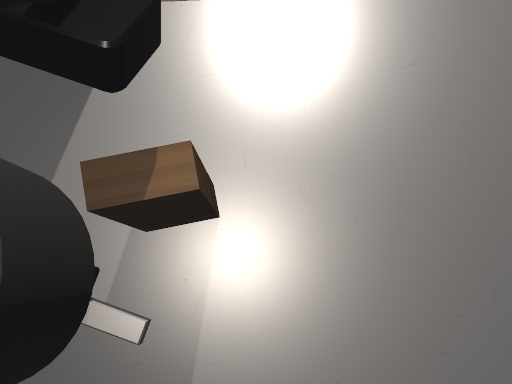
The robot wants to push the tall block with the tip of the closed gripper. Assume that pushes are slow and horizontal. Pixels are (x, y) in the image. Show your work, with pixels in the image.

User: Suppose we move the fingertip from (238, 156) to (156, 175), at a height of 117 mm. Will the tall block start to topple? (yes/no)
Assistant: Center of mass: (164, 195)
The push is 117 mm up, and the edge of the base is 27 mm past the center of mass.
Tipping takes table friction over about 0.2, and most tables have more.
Answer: yes
